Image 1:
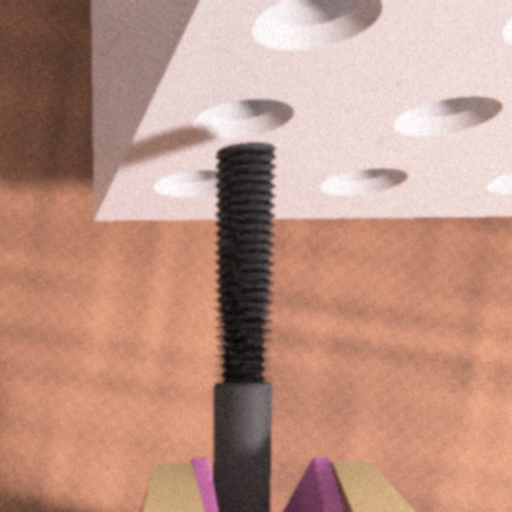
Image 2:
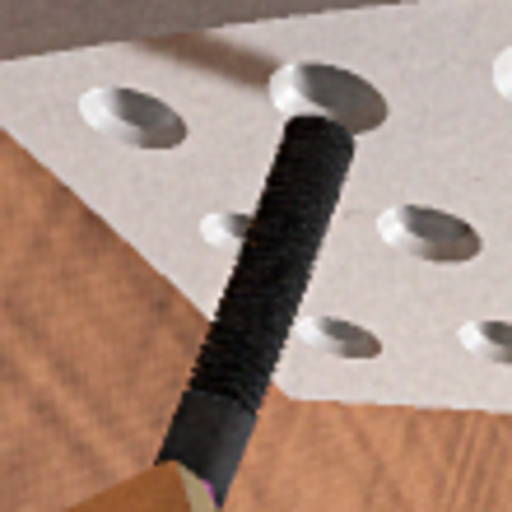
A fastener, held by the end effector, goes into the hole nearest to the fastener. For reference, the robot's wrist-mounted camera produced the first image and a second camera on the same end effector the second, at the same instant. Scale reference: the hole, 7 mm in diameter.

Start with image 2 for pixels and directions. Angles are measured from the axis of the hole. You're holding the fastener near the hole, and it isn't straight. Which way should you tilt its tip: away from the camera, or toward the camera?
away

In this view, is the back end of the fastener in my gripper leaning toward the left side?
Yes

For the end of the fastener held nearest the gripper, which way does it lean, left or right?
left

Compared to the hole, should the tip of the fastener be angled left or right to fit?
Left.
